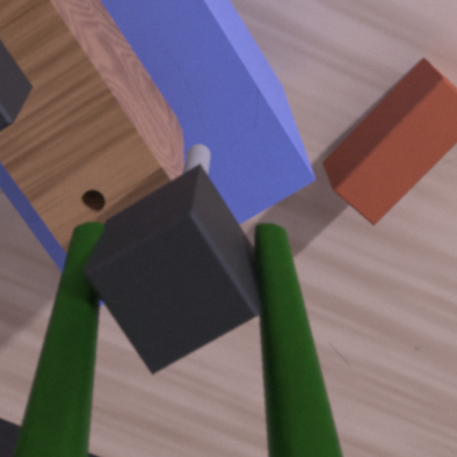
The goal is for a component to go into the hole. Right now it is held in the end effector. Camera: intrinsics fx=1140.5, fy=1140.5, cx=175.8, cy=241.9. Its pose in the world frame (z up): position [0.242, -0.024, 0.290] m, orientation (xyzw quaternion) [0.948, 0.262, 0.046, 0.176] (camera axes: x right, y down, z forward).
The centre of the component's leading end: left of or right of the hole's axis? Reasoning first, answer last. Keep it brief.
Tip at (198, 155), hole at (93, 201)
Gap along the axis ≈ 4.0 mm
Pushed straight in, it lands at (198, 148)
Its miss has a component of 99.7 px right
Scale that way ≈ 5.63 px/mm
Offset = 99.7 / 5.63 = 17.7 mm
Answer: right

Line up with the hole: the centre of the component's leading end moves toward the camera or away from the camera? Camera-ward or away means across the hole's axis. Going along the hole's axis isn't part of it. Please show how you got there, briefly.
Tip at (198, 155), hole at (93, 201)
Gap along the axis ≈ 4.0 mm
Pushed straight in, it lands at (198, 148)
Its miss has a component of 63.0 px toward the camera
Scale that way ≈ 5.37 px/mm
Offset = 63.0 / 5.37 = 11.7 mm
Answer: away

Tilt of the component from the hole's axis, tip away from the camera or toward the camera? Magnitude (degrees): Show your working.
If it were straight, the component would be seen about 17° from end-on
It's seen about 13° from end-on
Its tail end leans 17 - 13 = 4° toward the camera, so its tip points away from the camera
Answer: away, 4°

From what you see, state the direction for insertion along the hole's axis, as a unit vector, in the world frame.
[0.00, 0.00, -1.00]

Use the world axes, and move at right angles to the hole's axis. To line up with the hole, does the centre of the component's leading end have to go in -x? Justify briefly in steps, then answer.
Move right ≈ -17.7 mm, along [0.91, 0.42, 0.00]
Move away from the camera ≈ 11.7 mm, along [0.42, -0.91, 0.00]
x: -17.7 × 0.91 + 11.7 × 0.42 = -11.2 mm
Answer: yes

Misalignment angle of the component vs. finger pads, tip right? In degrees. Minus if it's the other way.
3

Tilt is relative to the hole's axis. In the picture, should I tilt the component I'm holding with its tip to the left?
Yes

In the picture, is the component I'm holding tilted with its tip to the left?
No

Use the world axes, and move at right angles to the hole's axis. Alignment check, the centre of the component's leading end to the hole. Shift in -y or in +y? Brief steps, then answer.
Move right ≈ -17.7 mm, along [0.91, 0.42, 0.00]
Move away from the camera ≈ 11.7 mm, along [0.42, -0.91, 0.00]
y: -17.7 × 0.42 + 11.7 × -0.91 = -18.1 mm
Answer: -y
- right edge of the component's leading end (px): (210, 156)
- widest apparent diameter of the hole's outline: 25 px
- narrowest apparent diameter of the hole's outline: 23 px
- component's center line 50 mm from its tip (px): (181, 241)
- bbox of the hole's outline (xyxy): [80, 189, 105, 212]
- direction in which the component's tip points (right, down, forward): [0.06, -0.30, 0.95]
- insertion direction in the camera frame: [0.01, -0.36, 0.93]
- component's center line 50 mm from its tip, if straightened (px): (203, 264)
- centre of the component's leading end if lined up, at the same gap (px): (91, 208)
